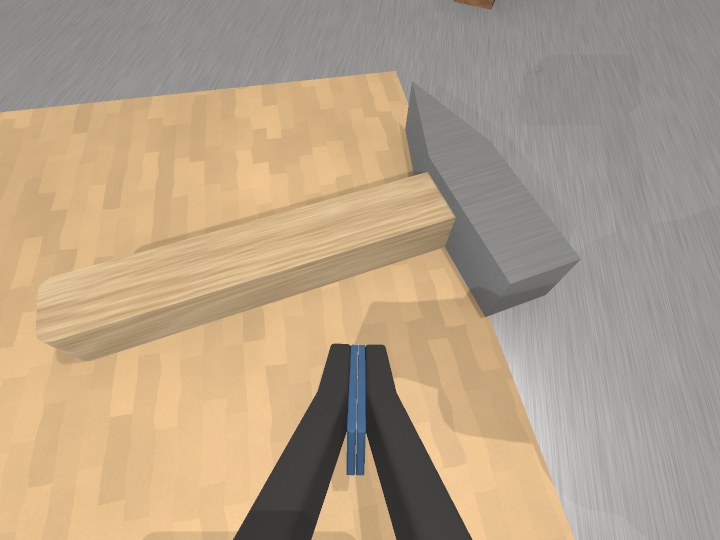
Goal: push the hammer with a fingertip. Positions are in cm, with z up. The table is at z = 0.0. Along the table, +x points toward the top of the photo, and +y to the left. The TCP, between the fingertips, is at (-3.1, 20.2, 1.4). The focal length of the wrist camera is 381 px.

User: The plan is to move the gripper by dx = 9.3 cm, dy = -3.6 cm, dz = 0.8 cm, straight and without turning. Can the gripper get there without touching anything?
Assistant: No

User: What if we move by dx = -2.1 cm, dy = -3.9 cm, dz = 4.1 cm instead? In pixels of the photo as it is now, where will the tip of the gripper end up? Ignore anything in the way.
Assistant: (524, 404)

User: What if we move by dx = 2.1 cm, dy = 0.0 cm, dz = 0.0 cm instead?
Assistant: (357, 308)

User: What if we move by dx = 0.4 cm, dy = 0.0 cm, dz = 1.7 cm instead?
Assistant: (358, 334)
